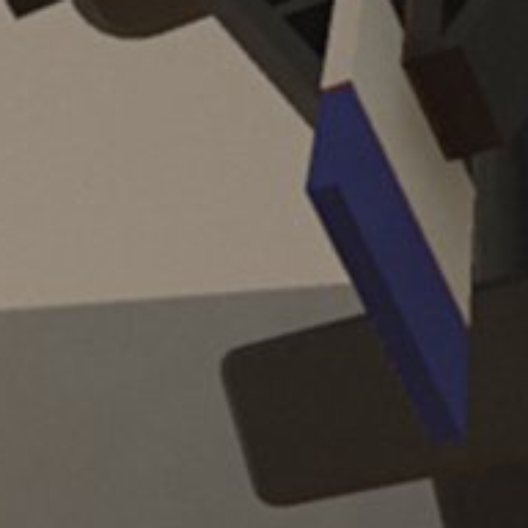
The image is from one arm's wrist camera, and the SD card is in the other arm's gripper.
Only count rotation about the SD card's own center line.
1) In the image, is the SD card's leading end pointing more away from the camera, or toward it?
toward
